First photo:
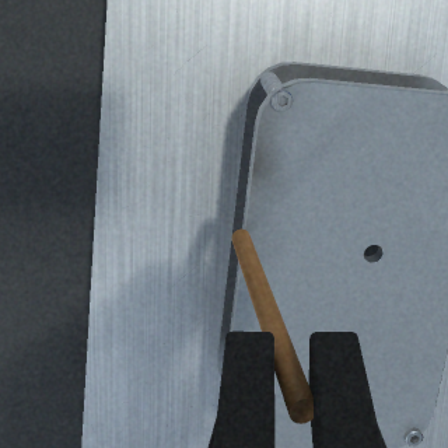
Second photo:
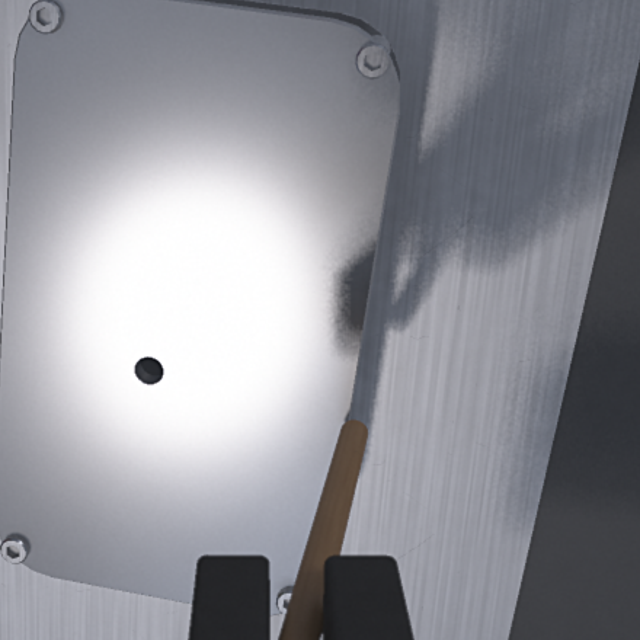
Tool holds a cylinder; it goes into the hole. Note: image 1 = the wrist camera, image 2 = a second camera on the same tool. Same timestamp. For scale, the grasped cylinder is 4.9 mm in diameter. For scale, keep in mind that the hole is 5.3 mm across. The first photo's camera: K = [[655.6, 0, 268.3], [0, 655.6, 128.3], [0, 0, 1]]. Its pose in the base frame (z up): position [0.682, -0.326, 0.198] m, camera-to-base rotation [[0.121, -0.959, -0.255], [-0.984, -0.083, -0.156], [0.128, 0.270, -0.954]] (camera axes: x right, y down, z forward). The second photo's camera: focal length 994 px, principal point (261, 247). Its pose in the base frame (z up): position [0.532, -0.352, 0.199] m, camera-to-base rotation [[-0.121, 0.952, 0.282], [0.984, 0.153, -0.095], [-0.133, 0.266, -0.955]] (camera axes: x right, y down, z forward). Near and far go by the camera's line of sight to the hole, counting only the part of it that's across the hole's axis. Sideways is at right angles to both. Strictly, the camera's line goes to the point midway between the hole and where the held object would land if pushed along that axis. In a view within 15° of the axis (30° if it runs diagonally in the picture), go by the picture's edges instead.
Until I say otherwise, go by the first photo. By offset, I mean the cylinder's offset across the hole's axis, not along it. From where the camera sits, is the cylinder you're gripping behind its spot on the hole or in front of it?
In front

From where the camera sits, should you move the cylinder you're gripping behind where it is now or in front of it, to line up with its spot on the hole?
Behind

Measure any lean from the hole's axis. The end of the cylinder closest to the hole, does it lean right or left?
It leans left.

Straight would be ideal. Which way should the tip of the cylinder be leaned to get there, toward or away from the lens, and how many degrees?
Away from the lens, 2°

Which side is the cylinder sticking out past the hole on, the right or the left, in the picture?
left

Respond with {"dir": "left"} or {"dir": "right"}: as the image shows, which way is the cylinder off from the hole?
{"dir": "left"}
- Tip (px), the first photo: (240, 237)
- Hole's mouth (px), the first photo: (373, 254)
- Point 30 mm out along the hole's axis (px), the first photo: (409, 312)
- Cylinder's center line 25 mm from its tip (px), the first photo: (258, 285)
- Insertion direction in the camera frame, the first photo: [-0.13, -0.27, 0.95]
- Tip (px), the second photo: (354, 432)
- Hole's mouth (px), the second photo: (149, 370)
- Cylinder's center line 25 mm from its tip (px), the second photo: (335, 503)
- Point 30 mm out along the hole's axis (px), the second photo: (100, 447)
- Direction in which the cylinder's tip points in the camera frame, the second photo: [0.20, -0.25, 0.95]
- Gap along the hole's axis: 2.6 mm
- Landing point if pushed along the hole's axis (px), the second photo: (355, 426)
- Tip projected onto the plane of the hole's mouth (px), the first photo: (239, 233)
